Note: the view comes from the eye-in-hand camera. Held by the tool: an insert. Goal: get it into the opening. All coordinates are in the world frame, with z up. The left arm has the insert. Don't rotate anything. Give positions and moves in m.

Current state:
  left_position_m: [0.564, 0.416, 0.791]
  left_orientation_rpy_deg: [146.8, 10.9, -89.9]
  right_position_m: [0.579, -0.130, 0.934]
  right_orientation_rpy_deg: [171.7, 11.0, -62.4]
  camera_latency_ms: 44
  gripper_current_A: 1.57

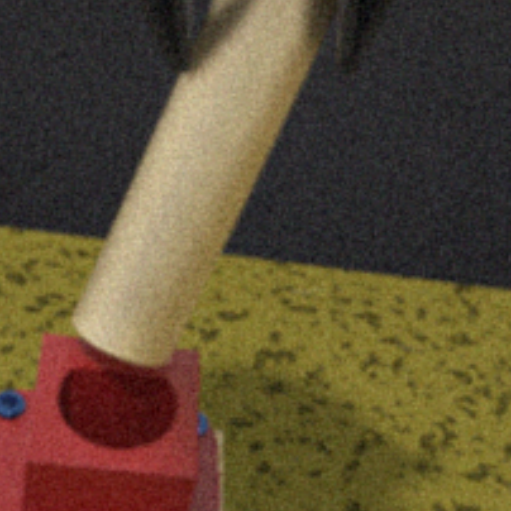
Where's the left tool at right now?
[0.564, 0.416, 0.791]
